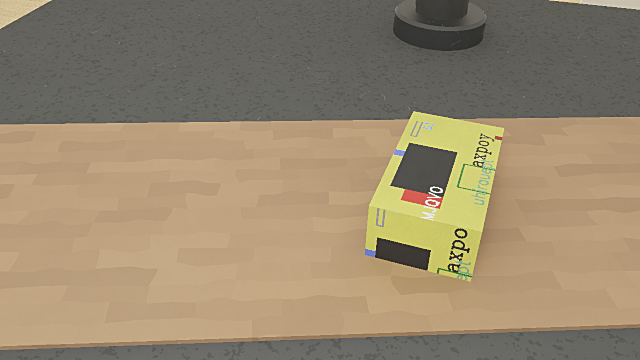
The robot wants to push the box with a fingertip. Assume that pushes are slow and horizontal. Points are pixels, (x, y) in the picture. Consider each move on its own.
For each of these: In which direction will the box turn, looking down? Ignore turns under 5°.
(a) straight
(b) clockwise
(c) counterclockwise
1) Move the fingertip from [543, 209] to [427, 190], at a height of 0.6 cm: c
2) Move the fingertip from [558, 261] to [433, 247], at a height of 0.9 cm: b
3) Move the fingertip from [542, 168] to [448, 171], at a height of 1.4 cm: c
